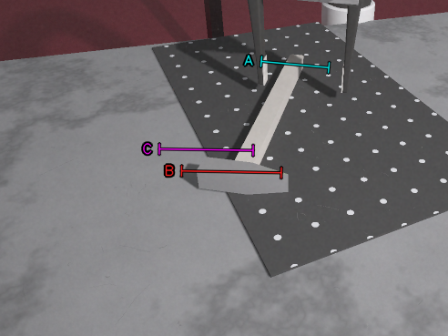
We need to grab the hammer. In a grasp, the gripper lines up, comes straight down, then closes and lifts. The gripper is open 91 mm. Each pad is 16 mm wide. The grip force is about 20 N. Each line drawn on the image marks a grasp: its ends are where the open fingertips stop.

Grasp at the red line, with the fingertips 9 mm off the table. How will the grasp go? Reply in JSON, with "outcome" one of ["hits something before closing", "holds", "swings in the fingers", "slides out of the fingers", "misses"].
{"outcome": "holds"}
